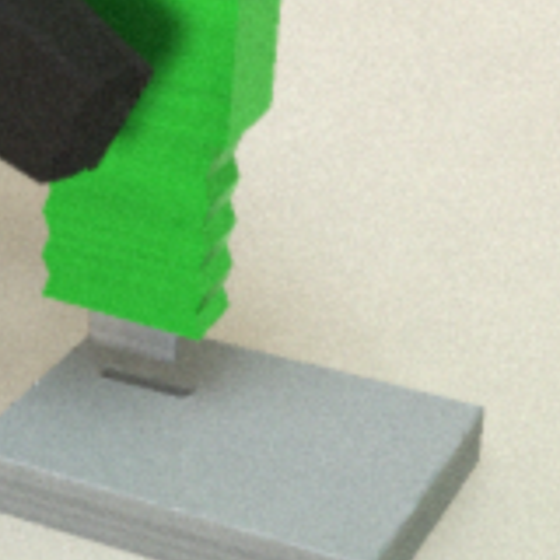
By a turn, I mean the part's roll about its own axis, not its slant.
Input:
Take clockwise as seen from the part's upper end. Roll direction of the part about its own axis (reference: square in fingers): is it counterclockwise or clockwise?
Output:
Counterclockwise

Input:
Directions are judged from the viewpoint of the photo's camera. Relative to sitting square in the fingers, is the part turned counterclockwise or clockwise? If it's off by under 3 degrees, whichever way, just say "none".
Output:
Counterclockwise

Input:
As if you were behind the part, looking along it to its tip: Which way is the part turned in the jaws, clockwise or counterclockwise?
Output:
Counterclockwise
